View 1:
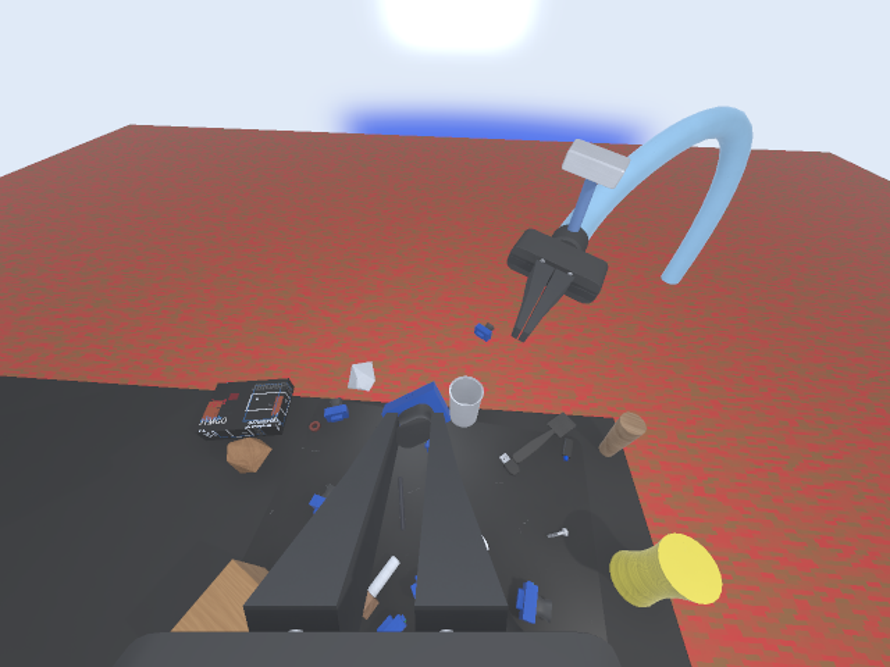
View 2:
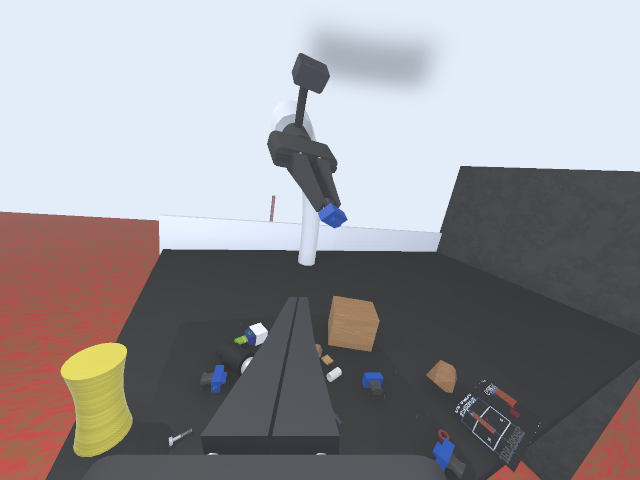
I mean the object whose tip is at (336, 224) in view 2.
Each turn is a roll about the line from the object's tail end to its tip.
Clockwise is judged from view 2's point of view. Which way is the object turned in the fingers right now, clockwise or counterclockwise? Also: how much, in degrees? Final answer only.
clockwise, 26.3°
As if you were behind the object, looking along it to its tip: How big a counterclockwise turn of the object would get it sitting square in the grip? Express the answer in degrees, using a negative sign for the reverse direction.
-26.3
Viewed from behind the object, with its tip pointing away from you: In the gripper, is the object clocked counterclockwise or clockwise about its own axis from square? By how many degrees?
counterclockwise, 26.3°
